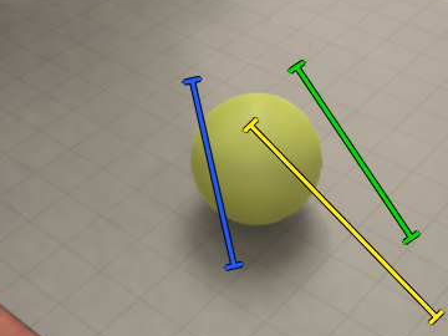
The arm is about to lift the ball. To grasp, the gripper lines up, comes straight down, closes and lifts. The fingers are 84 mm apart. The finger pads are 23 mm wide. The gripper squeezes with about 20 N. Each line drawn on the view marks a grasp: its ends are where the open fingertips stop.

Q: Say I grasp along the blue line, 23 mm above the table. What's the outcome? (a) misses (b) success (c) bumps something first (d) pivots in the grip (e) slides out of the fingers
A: b
